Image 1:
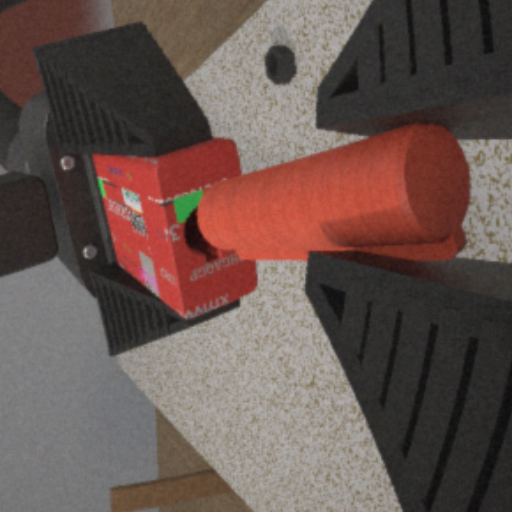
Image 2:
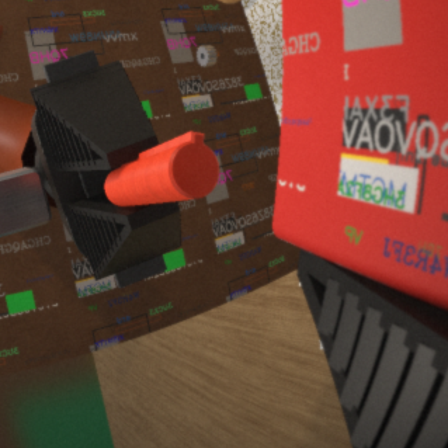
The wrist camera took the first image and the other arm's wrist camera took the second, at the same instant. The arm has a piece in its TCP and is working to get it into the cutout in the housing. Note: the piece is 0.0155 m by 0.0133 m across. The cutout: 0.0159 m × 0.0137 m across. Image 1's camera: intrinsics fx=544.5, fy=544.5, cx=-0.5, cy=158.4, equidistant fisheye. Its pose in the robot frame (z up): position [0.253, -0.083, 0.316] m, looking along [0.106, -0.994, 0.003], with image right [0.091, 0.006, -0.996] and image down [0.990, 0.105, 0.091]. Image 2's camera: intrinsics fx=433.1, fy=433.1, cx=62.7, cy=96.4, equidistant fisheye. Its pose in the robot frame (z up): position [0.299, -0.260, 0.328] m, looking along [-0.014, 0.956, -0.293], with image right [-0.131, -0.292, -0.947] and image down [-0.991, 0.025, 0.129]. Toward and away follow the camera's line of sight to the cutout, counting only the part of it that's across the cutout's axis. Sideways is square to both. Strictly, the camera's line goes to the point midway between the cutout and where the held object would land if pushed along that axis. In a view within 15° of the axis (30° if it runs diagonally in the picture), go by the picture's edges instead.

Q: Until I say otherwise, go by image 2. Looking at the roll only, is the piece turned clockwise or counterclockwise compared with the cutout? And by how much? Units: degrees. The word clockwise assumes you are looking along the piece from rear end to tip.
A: Counterclockwise, 9°
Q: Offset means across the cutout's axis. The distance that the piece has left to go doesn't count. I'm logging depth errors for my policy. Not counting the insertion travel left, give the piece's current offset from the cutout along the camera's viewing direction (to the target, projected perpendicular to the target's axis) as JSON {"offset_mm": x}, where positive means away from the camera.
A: {"offset_mm": -8.7}
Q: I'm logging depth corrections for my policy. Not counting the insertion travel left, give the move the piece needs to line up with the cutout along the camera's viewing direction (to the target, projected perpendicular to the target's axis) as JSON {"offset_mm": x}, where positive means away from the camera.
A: {"offset_mm": 8.7}
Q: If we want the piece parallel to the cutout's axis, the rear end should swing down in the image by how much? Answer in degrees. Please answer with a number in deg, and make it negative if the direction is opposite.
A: -15
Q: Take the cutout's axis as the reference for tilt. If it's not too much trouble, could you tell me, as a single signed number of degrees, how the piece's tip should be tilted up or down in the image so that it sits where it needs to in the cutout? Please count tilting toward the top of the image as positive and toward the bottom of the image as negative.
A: -15°
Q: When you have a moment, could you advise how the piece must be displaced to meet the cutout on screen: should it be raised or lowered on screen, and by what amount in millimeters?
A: Raised, 14.5 mm
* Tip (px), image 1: [226, 215]
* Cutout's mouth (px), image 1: [208, 228]
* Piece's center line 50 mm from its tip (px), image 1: [414, 184]
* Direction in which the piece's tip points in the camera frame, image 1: [-0.06, 0.16, 0.99]
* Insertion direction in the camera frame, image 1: [-0.13, -0.09, 0.99]
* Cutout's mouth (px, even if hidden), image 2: [328, 116]
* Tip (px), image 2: [196, 169]
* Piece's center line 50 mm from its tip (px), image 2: [126, 186]
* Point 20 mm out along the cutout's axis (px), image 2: [263, 113]
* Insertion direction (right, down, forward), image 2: [0.17, -0.01, -0.99]
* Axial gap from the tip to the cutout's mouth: 3.06 cm
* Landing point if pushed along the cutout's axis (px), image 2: [278, 195]
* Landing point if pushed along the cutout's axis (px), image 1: [162, 191]
